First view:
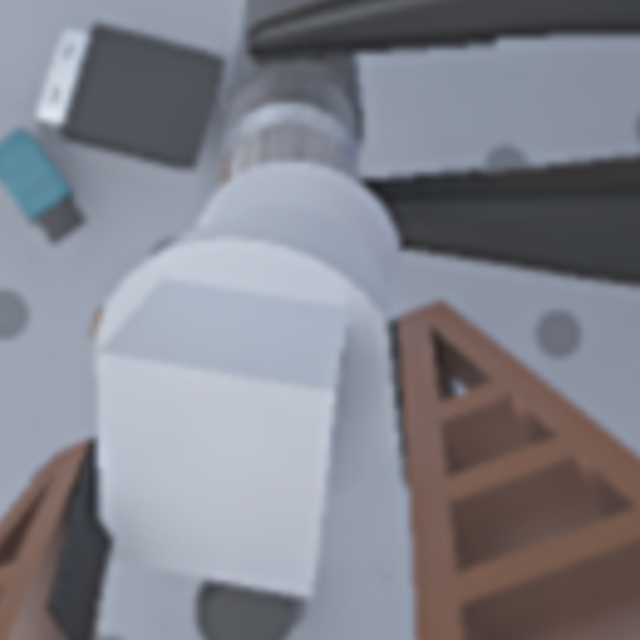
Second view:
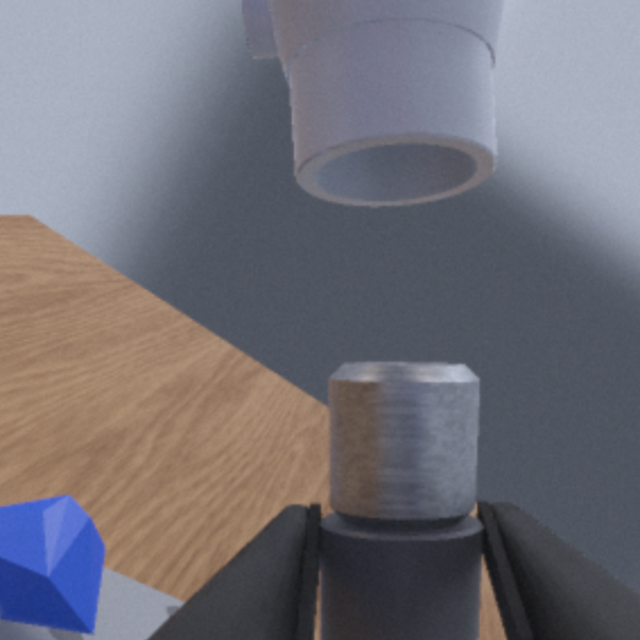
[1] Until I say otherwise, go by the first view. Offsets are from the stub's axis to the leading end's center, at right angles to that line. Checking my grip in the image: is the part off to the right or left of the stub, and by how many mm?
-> Right, 2 mm
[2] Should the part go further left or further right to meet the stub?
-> left
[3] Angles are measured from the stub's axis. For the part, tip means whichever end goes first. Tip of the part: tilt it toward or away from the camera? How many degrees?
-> Away, 5°
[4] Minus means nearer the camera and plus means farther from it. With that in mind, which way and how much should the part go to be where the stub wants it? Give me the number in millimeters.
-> -2 mm
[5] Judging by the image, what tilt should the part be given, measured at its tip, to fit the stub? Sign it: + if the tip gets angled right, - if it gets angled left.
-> -10°
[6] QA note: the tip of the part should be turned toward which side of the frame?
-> Left
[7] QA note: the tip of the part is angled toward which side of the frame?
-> Right
